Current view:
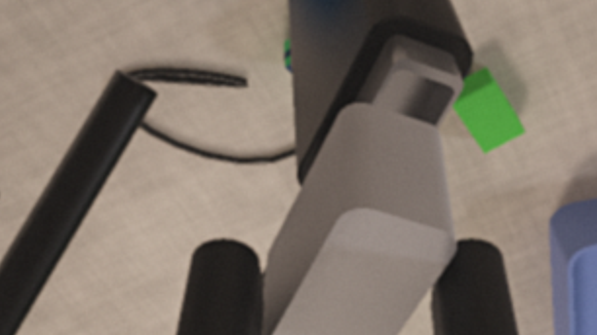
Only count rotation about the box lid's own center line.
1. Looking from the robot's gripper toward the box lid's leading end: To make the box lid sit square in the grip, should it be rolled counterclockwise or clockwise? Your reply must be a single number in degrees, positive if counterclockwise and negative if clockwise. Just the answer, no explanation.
22
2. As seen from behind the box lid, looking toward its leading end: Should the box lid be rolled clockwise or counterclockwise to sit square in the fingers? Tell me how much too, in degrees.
22 degrees counterclockwise
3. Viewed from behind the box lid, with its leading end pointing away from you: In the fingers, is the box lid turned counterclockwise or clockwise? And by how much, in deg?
22 degrees clockwise
